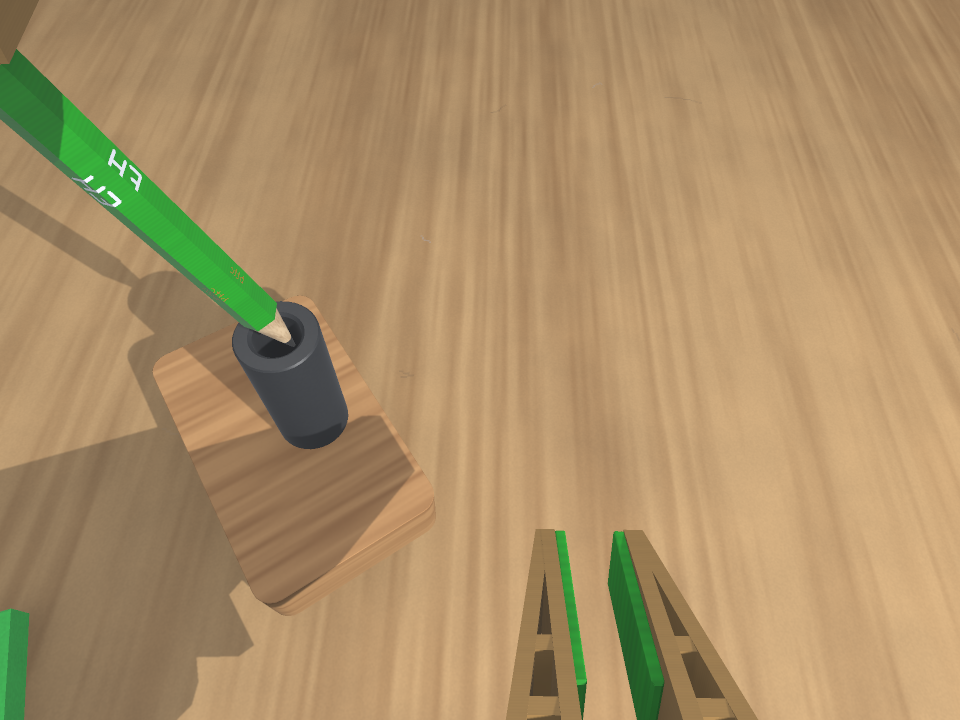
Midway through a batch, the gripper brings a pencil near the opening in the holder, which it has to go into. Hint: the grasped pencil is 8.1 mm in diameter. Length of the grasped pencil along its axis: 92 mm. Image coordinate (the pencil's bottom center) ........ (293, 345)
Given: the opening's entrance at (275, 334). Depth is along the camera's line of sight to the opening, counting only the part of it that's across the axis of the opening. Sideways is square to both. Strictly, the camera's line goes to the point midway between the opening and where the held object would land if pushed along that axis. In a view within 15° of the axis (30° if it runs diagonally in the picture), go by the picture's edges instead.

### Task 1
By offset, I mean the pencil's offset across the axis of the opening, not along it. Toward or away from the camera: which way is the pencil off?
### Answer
Toward the camera
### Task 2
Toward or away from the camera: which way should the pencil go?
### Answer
Away from the camera
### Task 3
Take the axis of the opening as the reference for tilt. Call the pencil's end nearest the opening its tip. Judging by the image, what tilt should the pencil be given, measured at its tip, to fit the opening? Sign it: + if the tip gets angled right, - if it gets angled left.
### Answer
-16.9°
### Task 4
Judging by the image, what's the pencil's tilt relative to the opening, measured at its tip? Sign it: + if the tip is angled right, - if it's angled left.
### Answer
16.9°
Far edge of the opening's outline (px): (268, 316)
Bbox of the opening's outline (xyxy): [250, 314, 301, 355]
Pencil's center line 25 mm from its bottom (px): (222, 279)
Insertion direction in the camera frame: [-0.05, 0.51, 0.86]
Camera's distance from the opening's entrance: 15.5 cm
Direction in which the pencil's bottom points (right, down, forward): [0.27, 0.47, 0.84]
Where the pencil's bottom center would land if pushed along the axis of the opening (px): (301, 363)
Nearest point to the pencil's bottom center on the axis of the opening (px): (267, 316)
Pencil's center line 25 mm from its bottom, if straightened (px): (263, 273)
